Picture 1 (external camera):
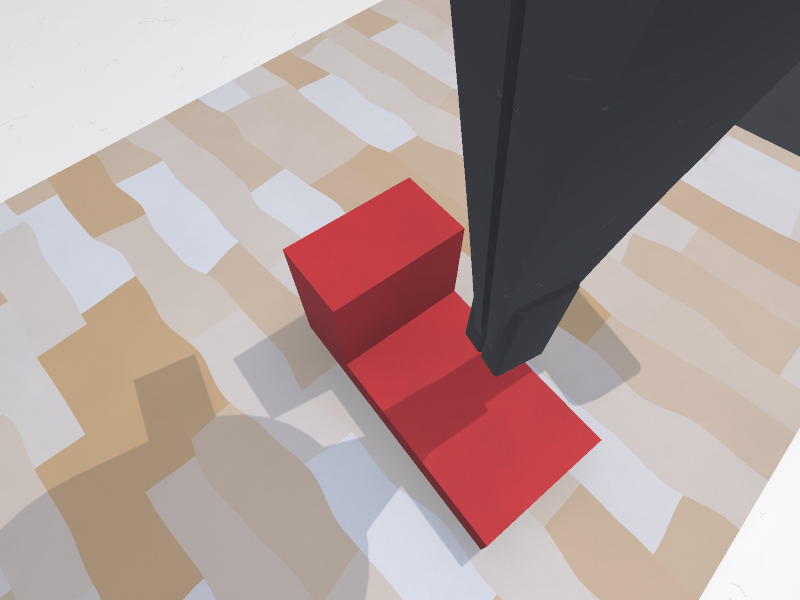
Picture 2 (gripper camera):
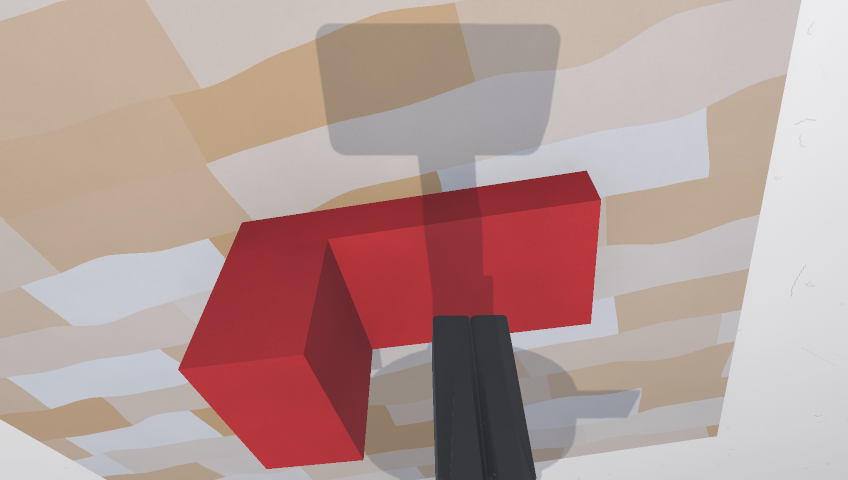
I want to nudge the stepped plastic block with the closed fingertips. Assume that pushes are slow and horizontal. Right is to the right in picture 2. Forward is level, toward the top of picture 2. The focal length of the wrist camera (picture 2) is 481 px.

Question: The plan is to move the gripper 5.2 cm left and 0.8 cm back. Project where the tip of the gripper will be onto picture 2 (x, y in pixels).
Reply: [269, 359]

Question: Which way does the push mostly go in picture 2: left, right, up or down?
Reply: left

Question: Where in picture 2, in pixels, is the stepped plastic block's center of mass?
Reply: [371, 308]

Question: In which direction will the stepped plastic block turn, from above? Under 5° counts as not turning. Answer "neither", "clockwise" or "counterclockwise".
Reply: counterclockwise

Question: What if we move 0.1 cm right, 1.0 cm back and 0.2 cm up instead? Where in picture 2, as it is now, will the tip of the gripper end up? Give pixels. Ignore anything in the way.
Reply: [469, 367]
